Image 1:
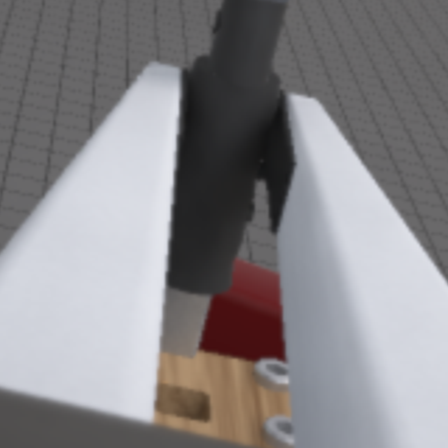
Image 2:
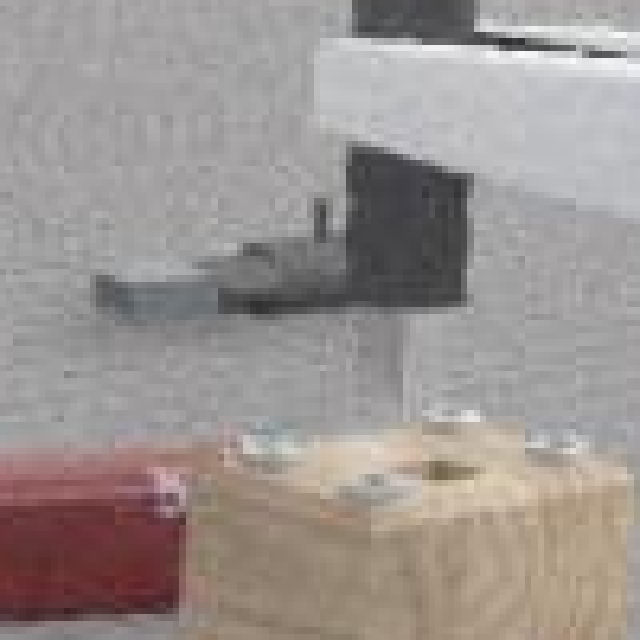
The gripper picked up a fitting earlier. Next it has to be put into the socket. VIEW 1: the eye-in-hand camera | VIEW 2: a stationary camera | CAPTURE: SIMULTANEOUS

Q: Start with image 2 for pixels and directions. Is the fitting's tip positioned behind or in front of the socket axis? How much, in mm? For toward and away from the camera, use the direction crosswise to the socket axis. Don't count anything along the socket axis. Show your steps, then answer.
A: Image 2: lower end at [402, 401], socket at [435, 469]
Image 1: lower end at [169, 342], socket at [181, 401]
Let g be the gap along the axis, d the offset away from image 2's camera, and s the offset to the right in image 2
s ≈ -3.7 mm
In image 2 it looks 6.4 mm out along the axis: 0.97 g + 0.24 d = 6.4
In image 1 it looks -3.5 mm across the axis (right is positive): 0.6 d + 0.8 s = -3.5
Solving: g = 6.8 mm, d = -0.9 mm
Final answer: In front, 0.9 mm
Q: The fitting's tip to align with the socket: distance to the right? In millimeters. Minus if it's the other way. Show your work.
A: Lower end at [402, 401], socket at [435, 469]
Gap along the axis ≈ 6.8 mm
Pushed straight in, it lands at [397, 469]
Its miss has a component of 38.1 px to the left
Scale that way ≈ 10.3 px/mm
Offset = 38.1 / 10.3 = 3.7 mm
Final answer: 3.7
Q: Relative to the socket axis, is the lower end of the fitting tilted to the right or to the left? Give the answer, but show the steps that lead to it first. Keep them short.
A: Lower end at [402, 401]
30 mm back along its center line: [411, 92]
If it were straight, that would be at [424, 93]
The difference has a component of 13.2 px to the left
At about 10.58 px/mm, that's 13.2 / 10.58 = 1.2 mm
Its back end leans asin(1.2 / 30) = 2° that way, so its lower end points to the right
Final answer: Right
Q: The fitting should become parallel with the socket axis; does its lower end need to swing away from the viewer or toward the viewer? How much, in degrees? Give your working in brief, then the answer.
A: If it were straight, the fitting would be seen about 77° from end-on
It's seen about 78° from end-on
Its back end leans 78 - 77 = 1° away from the viewer, so its lower end points toward the viewer
Final answer: Away, 1°
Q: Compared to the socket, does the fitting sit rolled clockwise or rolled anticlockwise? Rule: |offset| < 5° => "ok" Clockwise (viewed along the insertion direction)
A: ok
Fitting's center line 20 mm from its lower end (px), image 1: [205, 200]
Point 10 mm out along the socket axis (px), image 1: [200, 334]
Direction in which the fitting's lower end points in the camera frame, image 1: [-0.21, 0.94, 0.28]
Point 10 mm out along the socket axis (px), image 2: [442, 369]
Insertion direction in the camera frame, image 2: [-0.03, 0.94, 0.33]
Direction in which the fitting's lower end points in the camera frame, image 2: [0.01, 0.96, 0.30]
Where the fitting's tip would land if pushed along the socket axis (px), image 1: [157, 387]
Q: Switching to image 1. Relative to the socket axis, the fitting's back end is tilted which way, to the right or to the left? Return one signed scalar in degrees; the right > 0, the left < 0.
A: -1
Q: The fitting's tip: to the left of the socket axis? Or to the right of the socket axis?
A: Left
